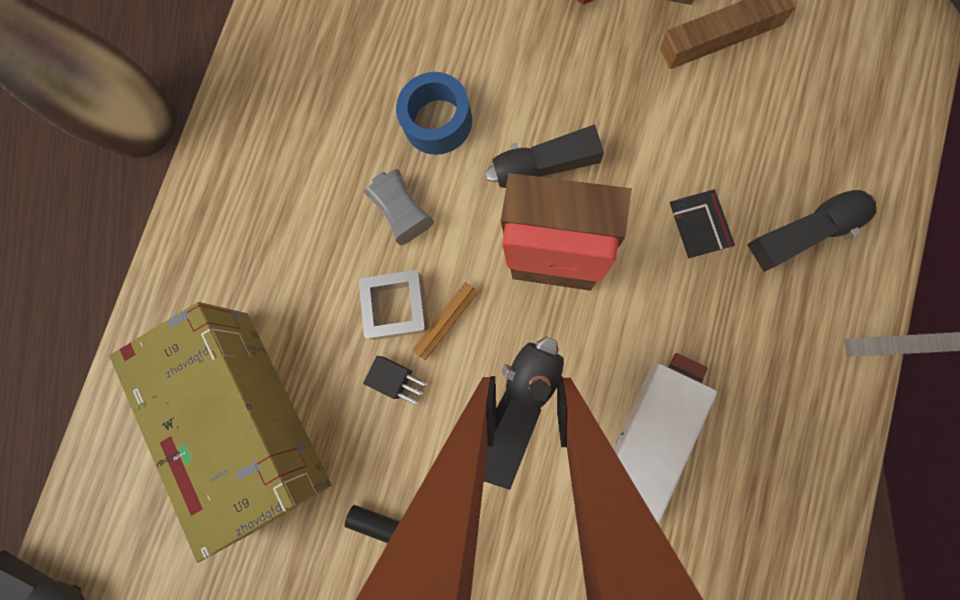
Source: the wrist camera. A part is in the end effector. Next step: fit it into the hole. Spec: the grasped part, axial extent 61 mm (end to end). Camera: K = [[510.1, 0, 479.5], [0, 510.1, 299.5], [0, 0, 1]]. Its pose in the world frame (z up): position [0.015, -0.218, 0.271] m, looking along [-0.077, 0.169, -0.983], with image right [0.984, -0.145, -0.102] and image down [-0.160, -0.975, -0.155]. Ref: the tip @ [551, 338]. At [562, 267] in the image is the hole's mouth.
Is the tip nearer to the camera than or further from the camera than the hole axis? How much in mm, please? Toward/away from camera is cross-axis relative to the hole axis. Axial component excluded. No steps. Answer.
Further, 5 mm

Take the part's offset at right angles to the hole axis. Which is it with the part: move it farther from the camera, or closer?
Move it closer to the camera, 5 mm.

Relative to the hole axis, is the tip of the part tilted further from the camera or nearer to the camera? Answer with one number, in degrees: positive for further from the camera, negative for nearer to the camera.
-14

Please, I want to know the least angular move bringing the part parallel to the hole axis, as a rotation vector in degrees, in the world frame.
[-13, 4, 15]

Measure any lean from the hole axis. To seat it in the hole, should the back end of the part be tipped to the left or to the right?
right

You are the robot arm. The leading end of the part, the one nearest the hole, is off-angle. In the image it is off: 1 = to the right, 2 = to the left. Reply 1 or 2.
1

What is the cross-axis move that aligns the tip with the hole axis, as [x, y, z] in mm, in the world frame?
[0.2, 0.0, 5.3]

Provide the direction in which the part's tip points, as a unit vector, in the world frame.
[0.54, 0.81, 0.24]

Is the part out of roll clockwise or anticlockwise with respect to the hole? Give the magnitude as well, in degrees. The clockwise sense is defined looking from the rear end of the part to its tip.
Clockwise, 19°

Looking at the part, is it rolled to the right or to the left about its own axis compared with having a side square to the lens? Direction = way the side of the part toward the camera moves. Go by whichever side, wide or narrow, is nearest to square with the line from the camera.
Right

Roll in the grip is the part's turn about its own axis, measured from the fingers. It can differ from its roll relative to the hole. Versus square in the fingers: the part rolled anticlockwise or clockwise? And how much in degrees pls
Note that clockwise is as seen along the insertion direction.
Clockwise, 13°

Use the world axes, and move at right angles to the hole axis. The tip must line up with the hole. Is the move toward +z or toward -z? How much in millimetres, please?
+z, 5 mm

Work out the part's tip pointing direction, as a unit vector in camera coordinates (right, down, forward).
[0.39, -0.91, -0.14]

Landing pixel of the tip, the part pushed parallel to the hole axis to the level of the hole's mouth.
[561, 270]
